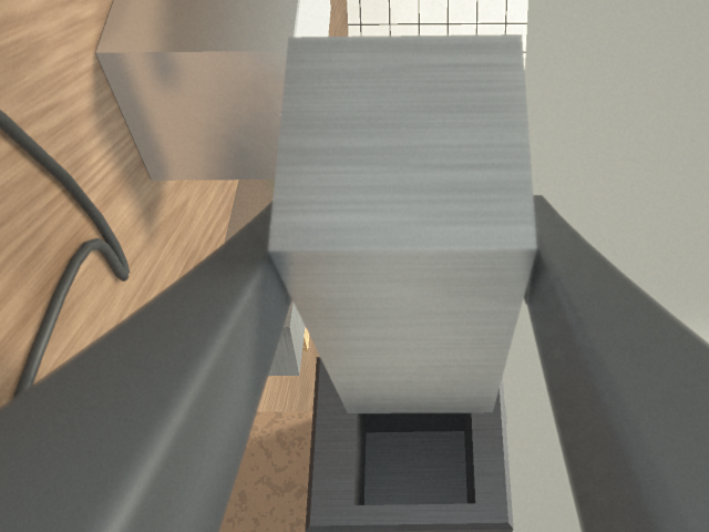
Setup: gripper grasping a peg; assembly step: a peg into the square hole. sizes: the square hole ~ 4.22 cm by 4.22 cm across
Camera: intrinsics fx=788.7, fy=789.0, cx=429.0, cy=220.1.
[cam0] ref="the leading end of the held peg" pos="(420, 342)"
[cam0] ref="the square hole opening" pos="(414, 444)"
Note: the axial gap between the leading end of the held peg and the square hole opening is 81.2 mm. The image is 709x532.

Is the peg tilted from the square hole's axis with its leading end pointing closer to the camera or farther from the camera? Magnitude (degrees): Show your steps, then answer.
If it were straight, the peg would be seen about 24° from end-on
It's seen about 17° from end-on
Its rear end leans 24 - 17 = 7° closer to the camera, so its leading end points farther from the camera
=> farther, 7°
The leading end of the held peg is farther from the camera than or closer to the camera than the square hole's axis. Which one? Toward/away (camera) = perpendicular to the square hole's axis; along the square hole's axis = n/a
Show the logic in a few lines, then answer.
Leading end at (420, 342), square hole at (414, 444)
Gap along the axis ≈ 81.2 mm
Pushed straight in, it lands at (421, 435)
Its miss has a component of 8.4 px farther from the camera
Scale that way ≈ 2.73 px/mm
Offset = 8.4 / 2.73 = 3.1 mm
=> farther
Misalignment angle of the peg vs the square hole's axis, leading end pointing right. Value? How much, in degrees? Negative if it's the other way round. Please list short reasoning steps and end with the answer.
Leading end at (420, 342)
50 mm back along its center line: (414, 275)
If it were straight, that would be at (419, 250)
The difference has a component of 5.2 px left
At about 4.5 px/mm, that's 5.2 / 4.5 = 1.2 mm
Its rear end leans asin(1.2 / 50) = 1° that way, so its leading end points right
=> +1
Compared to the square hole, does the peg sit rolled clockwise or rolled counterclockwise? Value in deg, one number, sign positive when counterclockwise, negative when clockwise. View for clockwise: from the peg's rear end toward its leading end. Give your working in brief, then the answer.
Across its leading end, its midline runs from (350, 343) to (490, 342)
Matched to the square hole, that would run from (350, 344) to (489, 341)
So it's rolled about 1° clockwise
=> -1
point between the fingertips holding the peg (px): (410, 217)
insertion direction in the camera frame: [-0.01, 0.55, 0.84]
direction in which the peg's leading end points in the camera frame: [0.01, 0.44, 0.90]
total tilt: 7°
